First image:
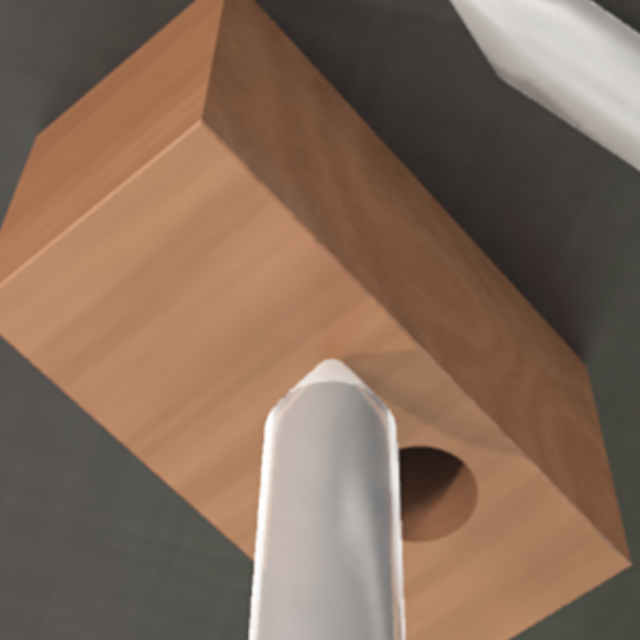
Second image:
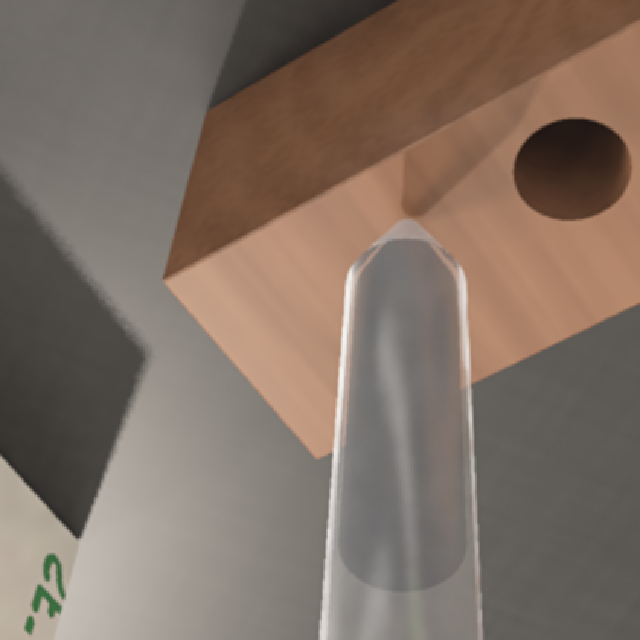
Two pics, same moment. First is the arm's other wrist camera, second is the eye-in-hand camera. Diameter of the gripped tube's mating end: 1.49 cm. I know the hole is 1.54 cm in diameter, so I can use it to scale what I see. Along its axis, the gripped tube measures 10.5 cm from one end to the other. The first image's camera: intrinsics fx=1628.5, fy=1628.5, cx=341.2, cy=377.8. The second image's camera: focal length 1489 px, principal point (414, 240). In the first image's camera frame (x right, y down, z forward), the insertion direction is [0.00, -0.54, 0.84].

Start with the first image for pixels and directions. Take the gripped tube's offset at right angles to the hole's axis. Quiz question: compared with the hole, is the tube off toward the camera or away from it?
Toward it
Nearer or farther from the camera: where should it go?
farther
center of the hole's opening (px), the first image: (418, 495)
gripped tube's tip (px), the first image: (332, 372)
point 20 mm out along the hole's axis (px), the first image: (424, 597)
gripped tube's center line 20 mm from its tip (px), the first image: (330, 470)
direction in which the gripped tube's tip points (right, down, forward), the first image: [0.00, -0.54, 0.84]
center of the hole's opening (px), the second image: (572, 170)
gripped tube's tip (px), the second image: (407, 231)
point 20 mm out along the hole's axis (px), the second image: (586, 255)
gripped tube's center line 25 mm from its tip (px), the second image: (405, 345)
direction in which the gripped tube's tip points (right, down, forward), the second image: [0.00, -0.54, 0.84]
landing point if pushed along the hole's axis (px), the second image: (407, 222)
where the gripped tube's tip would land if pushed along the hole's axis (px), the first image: (332, 362)
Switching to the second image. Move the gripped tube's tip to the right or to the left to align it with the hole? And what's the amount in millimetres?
22 mm right
